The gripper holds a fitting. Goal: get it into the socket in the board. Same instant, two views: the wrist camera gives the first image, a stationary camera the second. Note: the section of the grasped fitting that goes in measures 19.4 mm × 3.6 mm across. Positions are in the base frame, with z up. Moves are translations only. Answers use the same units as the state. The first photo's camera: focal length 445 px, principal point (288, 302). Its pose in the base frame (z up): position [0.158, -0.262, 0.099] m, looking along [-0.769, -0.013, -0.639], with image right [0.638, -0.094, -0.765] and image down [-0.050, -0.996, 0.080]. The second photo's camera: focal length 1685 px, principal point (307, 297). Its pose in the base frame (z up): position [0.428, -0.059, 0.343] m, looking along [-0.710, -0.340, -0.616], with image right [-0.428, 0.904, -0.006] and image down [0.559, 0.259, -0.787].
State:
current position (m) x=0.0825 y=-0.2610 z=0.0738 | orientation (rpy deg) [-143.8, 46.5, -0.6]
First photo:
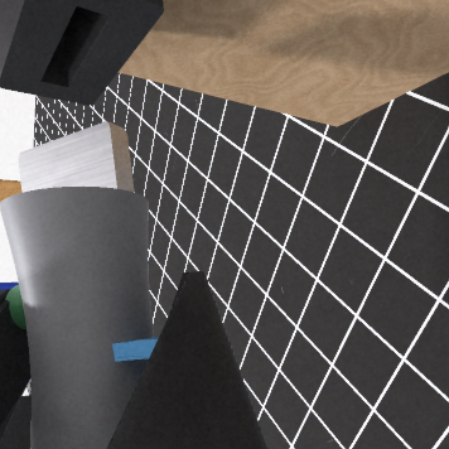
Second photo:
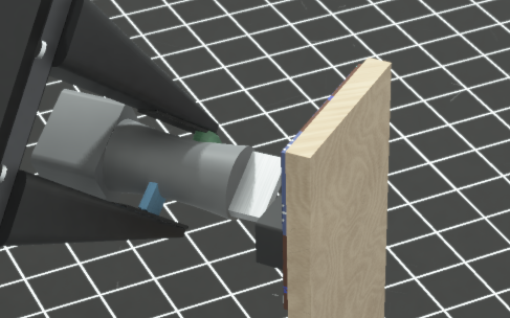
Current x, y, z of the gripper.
x=0.0825 y=-0.2610 z=0.0738

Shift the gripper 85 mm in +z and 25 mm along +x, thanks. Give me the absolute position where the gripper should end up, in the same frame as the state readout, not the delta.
x=0.1075 y=-0.2610 z=0.1588

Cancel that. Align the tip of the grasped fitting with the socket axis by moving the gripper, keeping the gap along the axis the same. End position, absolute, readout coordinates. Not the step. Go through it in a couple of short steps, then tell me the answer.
Now at x=0.0825 y=-0.2610 z=0.0738
Move by x=0.0123 y=0.0000 z=0.0021
x: 0.0825 + 0.0123 = 0.0948
y: -0.2610 + 0.0000 = -0.2610
z: 0.0738 + 0.0021 = 0.0759
Answer: x=0.0948 y=-0.2610 z=0.0759
